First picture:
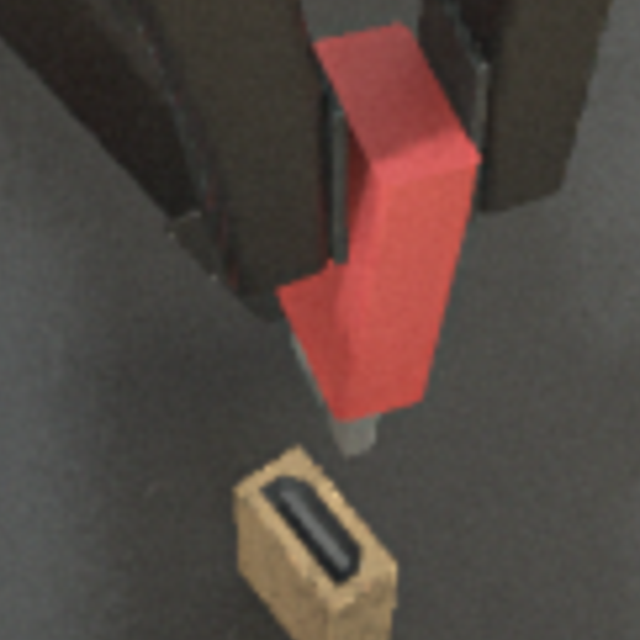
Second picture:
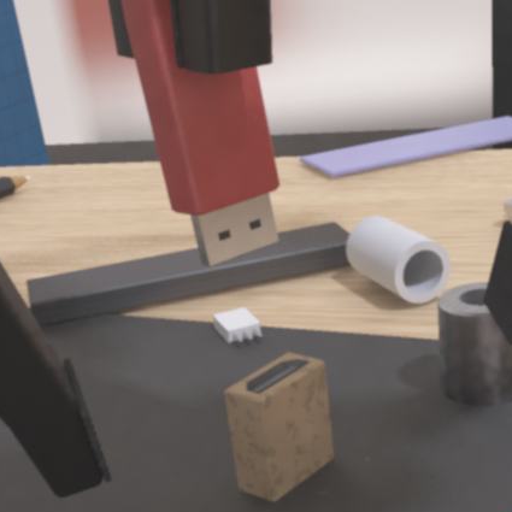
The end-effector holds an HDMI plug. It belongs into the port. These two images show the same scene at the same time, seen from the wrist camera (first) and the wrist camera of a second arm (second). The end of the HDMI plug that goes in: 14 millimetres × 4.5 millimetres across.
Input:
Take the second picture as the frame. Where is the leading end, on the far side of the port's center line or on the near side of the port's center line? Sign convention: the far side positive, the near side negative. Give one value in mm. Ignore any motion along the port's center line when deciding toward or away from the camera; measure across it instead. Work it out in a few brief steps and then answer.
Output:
The second picture: leading end at [238, 253], port at [275, 374]
The first picture: leading end at [338, 396], port at [315, 525]
Let g be the gap along the axis, d the offset away from the second picture's camera, and s the offset to the right in the second picture
s ≈ -3.6 mm
In the second picture it looks 21.1 mm out along the axis: 0.91 g + 0.42 d = 21.1
In the first picture it looks 1.8 mm across the axis (right is positive): 0.99 d - 0.14 s = 1.8
Solving: g = 22.6 mm, d = 1.3 mm
Final answer: 1.3
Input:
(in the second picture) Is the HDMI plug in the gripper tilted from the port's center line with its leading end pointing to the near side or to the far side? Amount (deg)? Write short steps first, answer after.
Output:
If it were straight, the HDMI plug would be seen about 73° from end-on
It's seen about 76° from end-on
Its upper end leans 76 - 73 = 3° to the far side, so its leading end points to the near side
Final answer: 3° to the near side
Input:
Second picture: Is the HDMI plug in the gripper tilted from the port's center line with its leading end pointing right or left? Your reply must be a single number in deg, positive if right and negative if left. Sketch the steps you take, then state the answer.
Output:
Leading end at [238, 253]
20 mm back along its center line: [211, 133]
If it were straight, that would be at [222, 132]
The difference has a component of 10.2 px left
At about 6.24 px/mm, that's 10.2 / 6.24 = 1.6 mm
Its upper end leans asin(1.6 / 20) = 5° that way, so its leading end points right
Final answer: 5
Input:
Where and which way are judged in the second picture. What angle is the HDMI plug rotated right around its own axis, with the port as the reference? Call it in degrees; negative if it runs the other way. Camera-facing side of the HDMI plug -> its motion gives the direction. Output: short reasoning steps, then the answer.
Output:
Across its leading end, its midline runs from [203, 266] to [271, 241]
Matched to the port, that would run from [210, 266] to [264, 240]
So it's rolled about 15° left
Final answer: -15
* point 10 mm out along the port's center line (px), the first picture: [317, 483]
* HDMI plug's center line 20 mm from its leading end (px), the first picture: [361, 277]
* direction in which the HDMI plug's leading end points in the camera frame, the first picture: [-0.11, 0.59, 0.80]
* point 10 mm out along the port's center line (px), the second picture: [268, 322]
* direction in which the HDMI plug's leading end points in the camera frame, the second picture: [0.19, 0.89, 0.42]
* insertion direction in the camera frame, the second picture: [0.11, 0.87, 0.48]
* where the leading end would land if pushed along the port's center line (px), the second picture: [254, 374]
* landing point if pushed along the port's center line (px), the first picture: [332, 498]
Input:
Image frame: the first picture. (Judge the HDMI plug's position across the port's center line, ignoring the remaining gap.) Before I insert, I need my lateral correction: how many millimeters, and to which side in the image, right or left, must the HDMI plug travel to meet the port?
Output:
1.7 mm, left
